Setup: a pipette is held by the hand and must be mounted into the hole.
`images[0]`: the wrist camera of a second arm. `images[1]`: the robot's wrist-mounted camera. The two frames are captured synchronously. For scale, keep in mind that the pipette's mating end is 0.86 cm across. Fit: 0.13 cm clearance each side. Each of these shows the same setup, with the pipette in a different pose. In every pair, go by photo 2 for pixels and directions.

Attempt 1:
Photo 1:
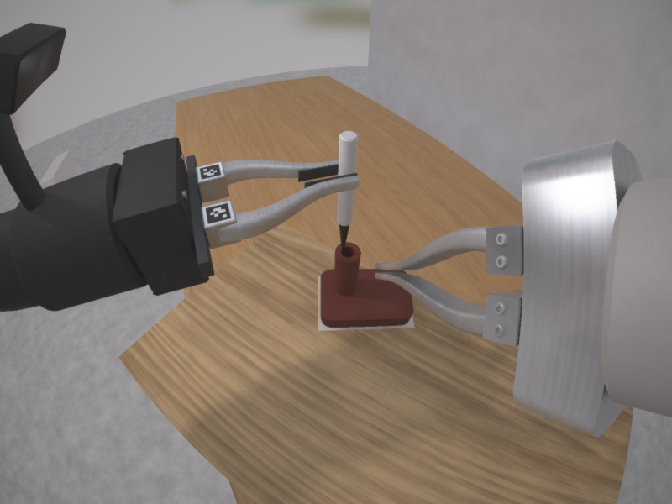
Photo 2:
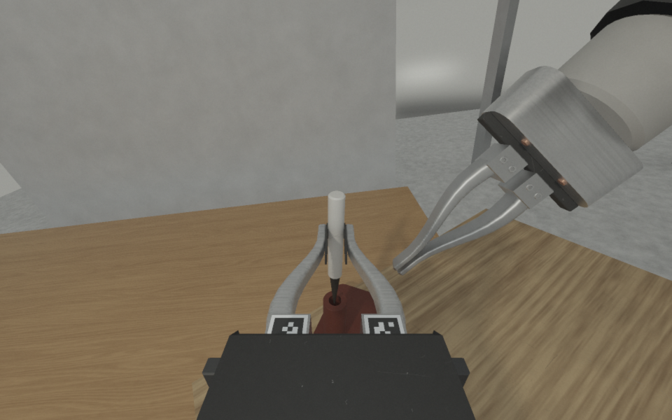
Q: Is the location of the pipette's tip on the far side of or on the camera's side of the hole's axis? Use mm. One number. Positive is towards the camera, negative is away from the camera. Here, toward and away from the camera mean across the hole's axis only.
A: 4
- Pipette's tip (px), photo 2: [334, 302]
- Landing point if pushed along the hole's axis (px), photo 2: [334, 304]
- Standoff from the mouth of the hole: 2 mm

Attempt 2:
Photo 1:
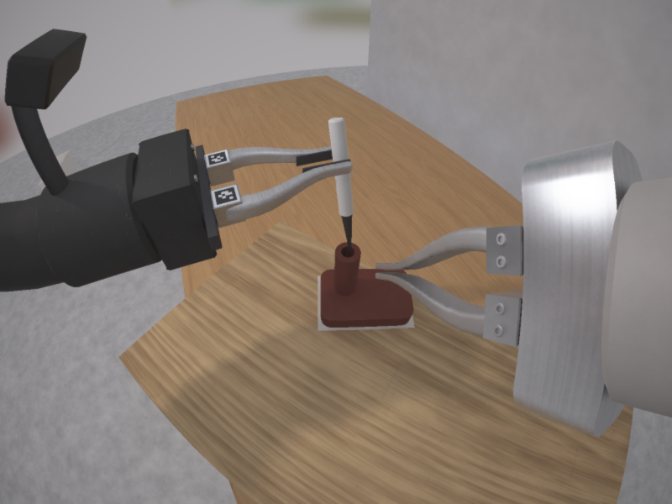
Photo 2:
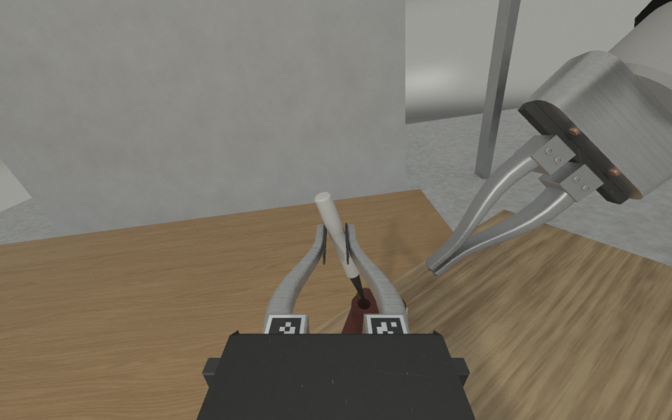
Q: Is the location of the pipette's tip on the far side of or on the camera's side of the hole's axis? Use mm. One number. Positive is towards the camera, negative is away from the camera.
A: -2
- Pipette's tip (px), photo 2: [364, 301]
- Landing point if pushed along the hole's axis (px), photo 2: [364, 301]
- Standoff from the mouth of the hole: 0 mm
